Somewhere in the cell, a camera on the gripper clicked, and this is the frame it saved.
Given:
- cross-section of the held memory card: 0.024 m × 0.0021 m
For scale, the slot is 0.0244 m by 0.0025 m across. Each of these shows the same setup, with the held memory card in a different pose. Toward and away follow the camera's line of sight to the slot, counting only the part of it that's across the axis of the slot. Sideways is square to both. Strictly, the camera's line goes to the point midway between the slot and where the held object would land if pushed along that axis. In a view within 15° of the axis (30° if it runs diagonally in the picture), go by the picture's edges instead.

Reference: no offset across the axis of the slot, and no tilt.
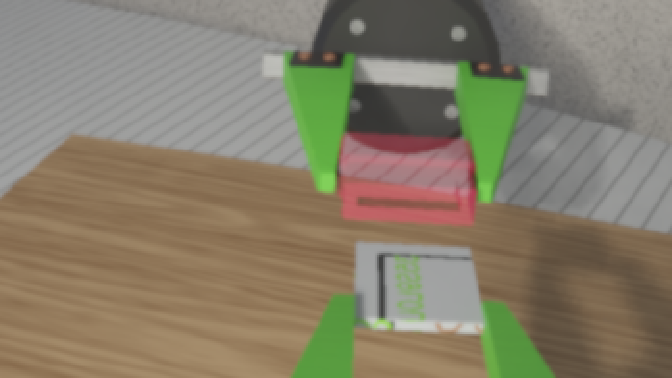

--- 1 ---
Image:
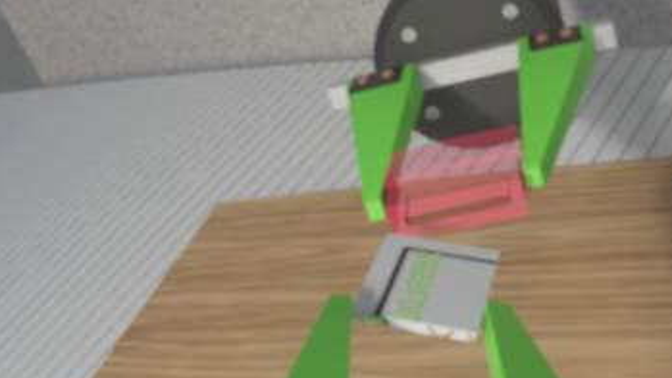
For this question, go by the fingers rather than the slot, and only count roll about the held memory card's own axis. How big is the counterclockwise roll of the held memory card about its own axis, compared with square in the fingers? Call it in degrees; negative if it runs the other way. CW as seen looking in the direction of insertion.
0

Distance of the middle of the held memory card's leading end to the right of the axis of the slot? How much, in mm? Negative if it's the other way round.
-2.6

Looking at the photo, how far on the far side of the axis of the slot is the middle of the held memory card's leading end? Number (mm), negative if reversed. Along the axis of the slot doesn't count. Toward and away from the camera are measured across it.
1.2

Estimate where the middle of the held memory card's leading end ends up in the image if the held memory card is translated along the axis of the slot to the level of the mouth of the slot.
(445, 215)

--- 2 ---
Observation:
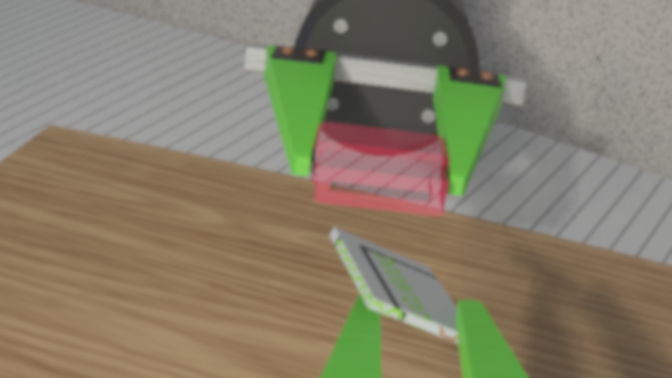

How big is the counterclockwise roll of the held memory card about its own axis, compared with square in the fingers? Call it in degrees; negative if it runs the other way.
-27

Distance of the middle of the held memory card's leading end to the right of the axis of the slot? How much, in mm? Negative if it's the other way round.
-0.7

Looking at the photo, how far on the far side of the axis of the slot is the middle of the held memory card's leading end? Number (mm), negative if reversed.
2.3

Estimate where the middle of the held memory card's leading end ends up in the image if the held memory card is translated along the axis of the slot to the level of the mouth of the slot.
(378, 200)

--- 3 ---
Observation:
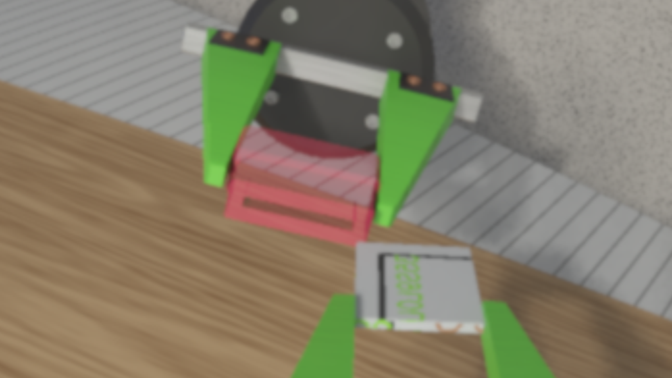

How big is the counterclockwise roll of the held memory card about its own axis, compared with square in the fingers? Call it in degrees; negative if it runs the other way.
0

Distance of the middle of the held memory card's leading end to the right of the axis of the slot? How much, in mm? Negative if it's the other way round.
24.5

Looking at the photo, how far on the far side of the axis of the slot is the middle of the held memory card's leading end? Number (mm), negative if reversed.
5.5

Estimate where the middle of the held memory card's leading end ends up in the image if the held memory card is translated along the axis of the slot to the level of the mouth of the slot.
(412, 240)

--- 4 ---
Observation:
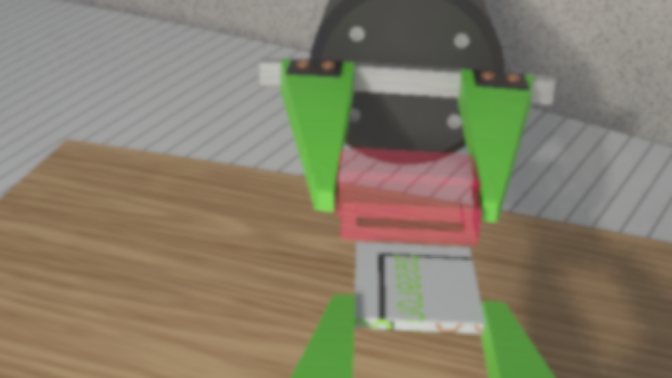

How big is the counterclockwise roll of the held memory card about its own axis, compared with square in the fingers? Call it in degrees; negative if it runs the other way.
0

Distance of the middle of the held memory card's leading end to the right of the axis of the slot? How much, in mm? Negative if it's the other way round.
0.0

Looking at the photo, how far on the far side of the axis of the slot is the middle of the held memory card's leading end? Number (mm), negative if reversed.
0.0

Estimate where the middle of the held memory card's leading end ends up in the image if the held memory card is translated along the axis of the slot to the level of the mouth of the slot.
(410, 224)

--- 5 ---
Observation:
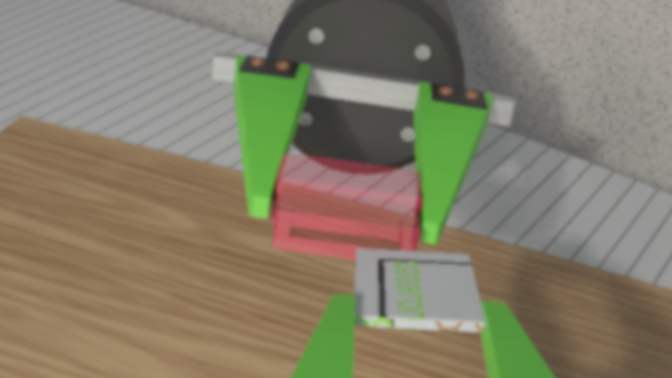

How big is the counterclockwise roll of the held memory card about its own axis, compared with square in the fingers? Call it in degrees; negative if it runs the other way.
0

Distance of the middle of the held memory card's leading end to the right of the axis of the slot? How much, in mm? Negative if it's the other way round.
14.2

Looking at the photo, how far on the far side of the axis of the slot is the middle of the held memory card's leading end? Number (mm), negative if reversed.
2.5

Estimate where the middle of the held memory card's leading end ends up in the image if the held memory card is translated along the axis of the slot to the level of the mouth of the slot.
(411, 248)

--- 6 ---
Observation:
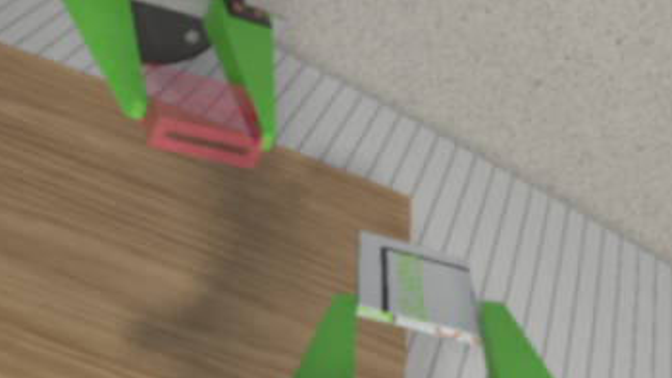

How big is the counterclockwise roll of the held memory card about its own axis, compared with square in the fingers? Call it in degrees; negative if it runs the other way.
-13

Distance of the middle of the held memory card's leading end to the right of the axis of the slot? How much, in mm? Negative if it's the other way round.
33.2

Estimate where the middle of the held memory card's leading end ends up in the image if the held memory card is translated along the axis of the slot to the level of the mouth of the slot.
(320, 92)

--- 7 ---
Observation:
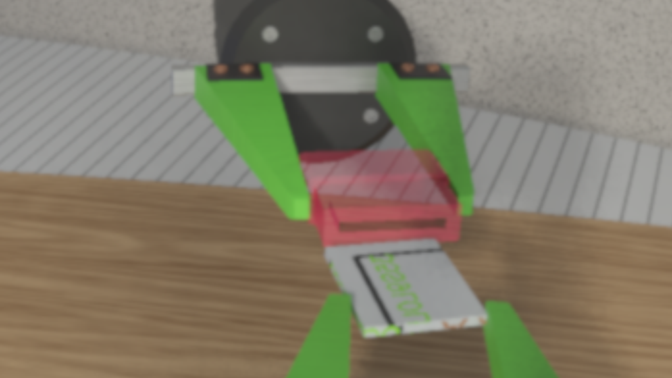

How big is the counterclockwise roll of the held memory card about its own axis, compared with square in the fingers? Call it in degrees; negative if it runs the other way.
0

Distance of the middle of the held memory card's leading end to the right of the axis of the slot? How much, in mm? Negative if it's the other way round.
-4.7

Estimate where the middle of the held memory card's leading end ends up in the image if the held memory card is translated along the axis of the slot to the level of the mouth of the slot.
(370, 227)
